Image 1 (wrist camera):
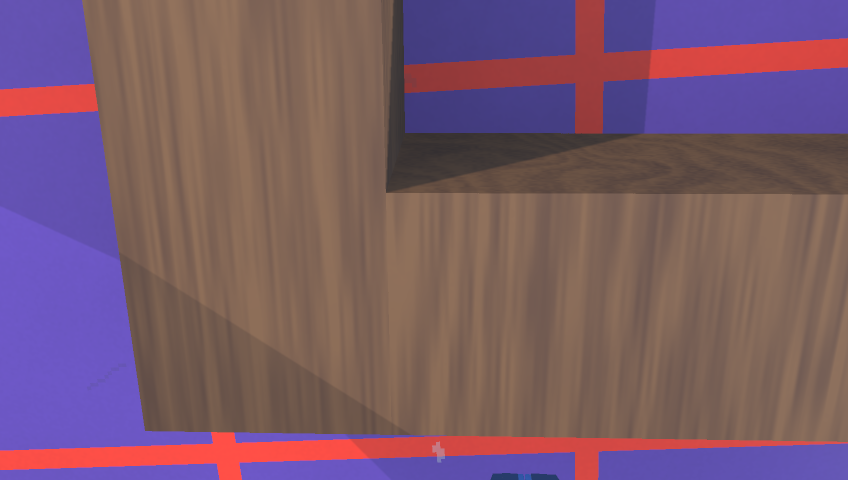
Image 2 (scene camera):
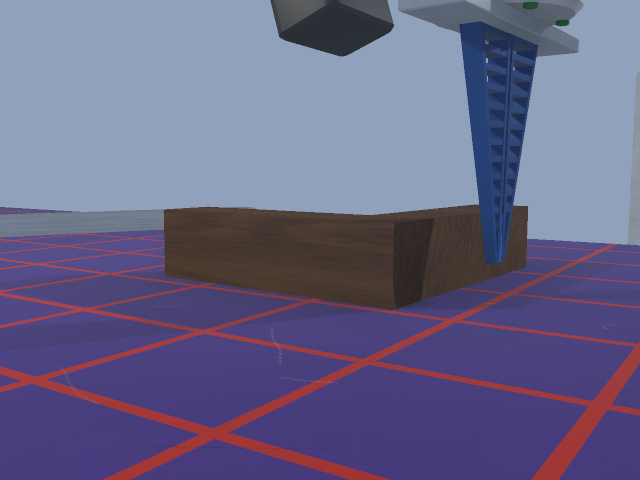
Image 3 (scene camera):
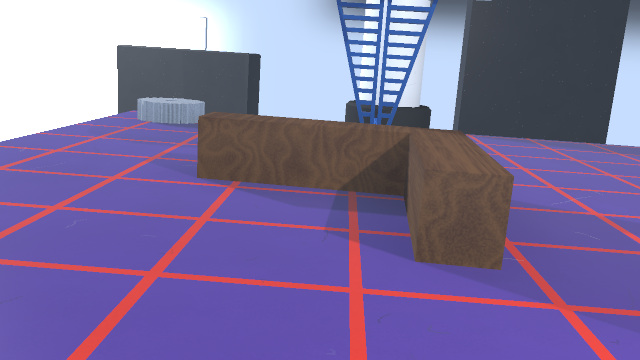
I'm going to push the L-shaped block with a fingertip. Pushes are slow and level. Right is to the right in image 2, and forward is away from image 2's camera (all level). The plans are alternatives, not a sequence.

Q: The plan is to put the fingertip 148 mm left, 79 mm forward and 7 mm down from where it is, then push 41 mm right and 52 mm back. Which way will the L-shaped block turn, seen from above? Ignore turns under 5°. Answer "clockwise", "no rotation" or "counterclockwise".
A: counterclockwise

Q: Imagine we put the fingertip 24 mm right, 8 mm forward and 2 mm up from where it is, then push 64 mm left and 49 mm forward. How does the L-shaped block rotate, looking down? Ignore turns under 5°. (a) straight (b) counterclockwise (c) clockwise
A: b

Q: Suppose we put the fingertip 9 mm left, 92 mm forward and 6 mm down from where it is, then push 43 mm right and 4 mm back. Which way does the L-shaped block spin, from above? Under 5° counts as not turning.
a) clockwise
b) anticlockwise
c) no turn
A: a

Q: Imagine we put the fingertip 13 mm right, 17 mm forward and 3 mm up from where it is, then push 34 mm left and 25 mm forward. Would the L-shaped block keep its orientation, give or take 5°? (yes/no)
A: no

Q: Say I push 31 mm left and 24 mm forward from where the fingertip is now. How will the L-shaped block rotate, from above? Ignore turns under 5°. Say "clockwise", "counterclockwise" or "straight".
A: straight

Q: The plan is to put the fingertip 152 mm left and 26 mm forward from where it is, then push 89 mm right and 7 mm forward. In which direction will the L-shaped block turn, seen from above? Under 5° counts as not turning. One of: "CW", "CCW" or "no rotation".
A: CW

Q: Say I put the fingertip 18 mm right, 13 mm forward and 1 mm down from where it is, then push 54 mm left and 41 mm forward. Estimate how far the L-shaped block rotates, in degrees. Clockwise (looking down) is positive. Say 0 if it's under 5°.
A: -12

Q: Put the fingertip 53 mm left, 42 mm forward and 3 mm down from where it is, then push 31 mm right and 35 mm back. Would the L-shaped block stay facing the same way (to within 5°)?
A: Yes.

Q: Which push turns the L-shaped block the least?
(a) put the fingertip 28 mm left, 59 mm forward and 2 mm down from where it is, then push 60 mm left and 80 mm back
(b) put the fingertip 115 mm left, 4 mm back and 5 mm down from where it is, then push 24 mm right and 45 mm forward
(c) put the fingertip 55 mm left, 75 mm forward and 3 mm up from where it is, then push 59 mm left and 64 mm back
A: (a)
